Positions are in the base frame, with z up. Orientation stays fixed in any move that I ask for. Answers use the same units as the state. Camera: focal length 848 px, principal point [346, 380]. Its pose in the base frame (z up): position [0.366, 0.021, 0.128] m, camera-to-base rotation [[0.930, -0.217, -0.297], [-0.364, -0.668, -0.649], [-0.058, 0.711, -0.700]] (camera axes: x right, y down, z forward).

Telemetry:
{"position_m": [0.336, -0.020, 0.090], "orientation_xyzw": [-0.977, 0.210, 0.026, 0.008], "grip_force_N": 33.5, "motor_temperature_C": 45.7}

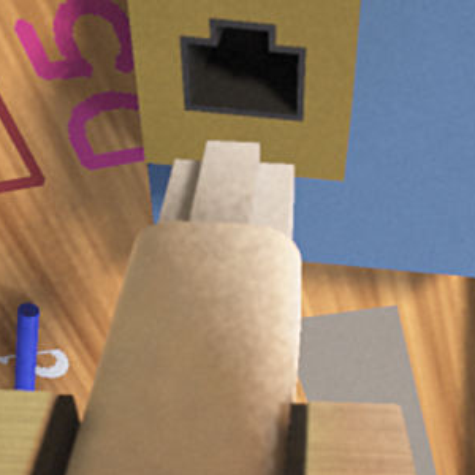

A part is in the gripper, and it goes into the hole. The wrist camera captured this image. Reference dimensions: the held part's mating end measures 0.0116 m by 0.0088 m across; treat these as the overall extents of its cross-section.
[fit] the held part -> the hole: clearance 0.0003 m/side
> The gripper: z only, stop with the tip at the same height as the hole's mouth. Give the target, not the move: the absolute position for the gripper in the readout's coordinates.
[0.336, -0.020, 0.074]
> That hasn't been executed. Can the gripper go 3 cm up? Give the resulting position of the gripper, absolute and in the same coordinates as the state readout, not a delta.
[0.336, -0.020, 0.120]
